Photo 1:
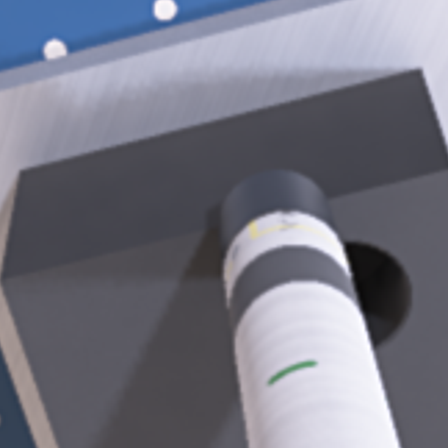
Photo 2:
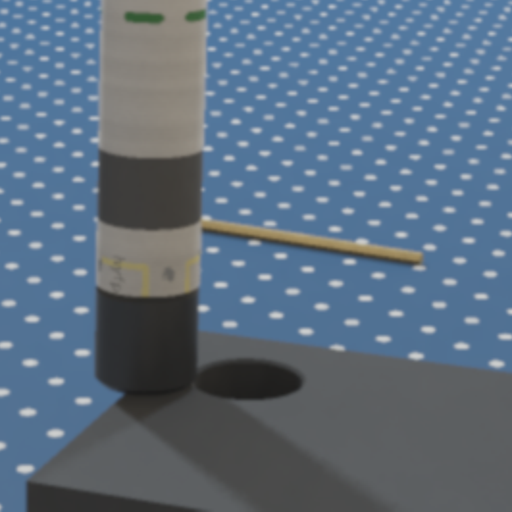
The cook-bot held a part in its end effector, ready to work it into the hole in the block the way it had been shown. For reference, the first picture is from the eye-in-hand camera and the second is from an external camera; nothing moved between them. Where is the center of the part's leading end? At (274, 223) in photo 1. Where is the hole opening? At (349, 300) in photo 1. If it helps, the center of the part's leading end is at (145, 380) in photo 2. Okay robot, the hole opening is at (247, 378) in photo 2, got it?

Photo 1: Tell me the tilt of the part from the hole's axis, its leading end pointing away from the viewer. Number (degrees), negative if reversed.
0
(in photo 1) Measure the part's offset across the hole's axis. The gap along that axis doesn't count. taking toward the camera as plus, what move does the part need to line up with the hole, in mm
-12.6 mm
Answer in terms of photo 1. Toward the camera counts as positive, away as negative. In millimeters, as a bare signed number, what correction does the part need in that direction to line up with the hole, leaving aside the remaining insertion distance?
-12.6
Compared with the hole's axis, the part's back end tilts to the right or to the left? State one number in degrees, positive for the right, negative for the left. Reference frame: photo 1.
+2
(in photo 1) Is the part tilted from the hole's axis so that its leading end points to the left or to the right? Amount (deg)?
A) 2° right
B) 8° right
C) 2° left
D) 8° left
C
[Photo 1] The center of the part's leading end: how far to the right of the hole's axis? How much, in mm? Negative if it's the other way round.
-8.2
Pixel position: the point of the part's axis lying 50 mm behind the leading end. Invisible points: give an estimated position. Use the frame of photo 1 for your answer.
(314, 408)
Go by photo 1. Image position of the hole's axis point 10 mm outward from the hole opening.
(355, 335)
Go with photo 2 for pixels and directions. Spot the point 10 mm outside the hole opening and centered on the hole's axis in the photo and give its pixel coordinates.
(249, 313)
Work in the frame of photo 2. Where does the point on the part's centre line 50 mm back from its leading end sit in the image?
(153, 40)
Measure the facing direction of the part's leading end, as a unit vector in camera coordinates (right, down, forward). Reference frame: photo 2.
[-0.03, 0.99, 0.14]
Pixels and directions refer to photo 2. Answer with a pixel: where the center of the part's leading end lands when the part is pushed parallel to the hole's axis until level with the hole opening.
(145, 383)
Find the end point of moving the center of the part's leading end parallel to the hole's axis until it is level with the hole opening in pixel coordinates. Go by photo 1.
(274, 222)
